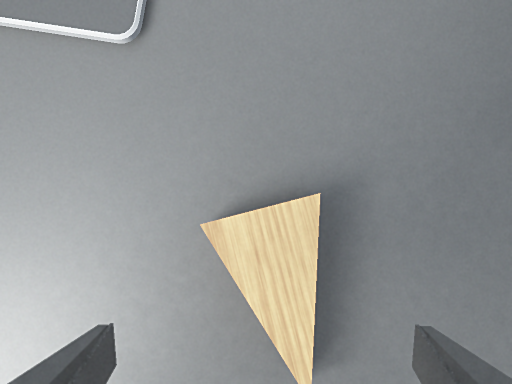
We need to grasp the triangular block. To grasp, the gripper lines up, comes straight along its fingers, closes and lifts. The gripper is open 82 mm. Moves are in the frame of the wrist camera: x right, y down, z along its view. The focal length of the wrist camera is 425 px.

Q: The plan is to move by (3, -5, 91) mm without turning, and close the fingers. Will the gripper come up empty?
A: No

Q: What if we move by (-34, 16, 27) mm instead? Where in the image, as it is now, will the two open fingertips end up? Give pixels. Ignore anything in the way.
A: (40, 361) and (281, 362)
